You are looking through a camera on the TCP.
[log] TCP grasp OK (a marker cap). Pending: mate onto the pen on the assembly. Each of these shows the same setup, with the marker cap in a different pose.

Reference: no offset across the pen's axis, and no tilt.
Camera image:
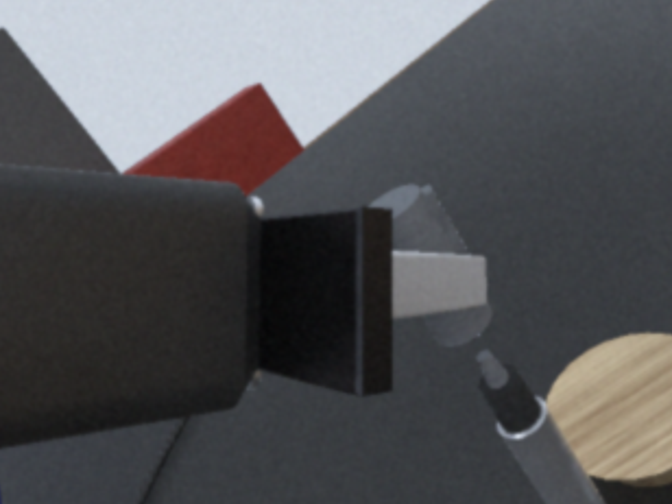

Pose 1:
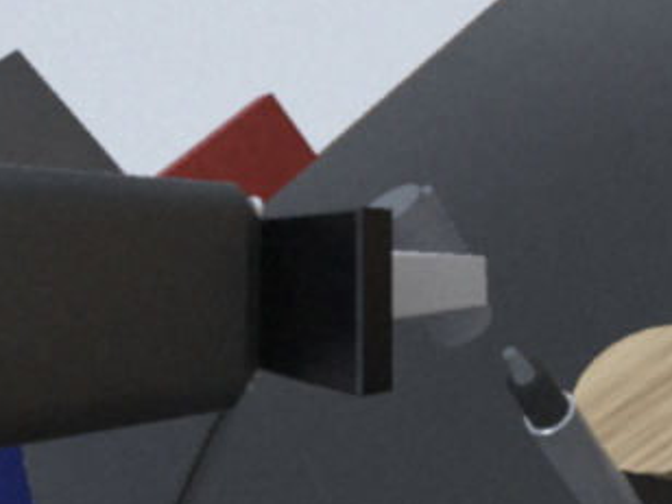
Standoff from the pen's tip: 1.39 cm

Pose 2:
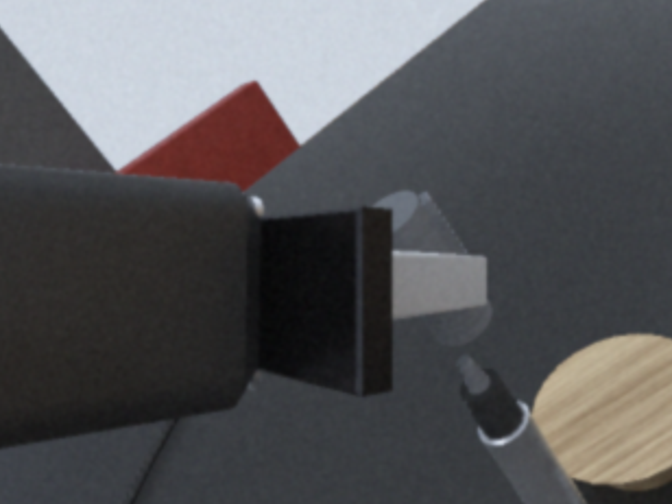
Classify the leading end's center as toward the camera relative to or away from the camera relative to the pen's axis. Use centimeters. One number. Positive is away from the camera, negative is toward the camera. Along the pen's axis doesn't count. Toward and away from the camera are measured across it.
0.38
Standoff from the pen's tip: 0.68 cm

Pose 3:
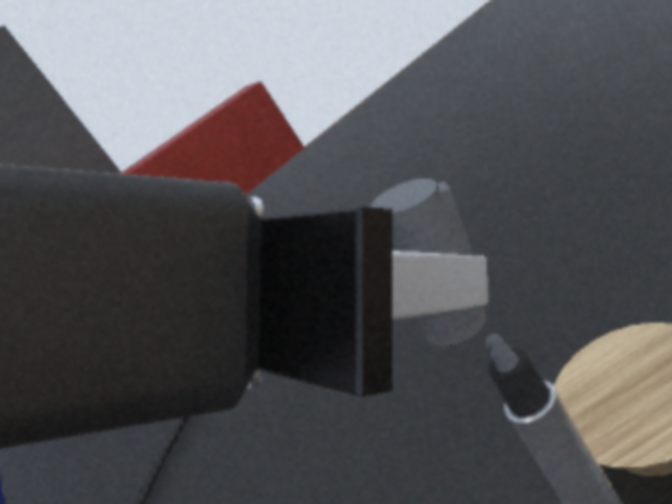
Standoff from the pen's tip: 0.87 cm
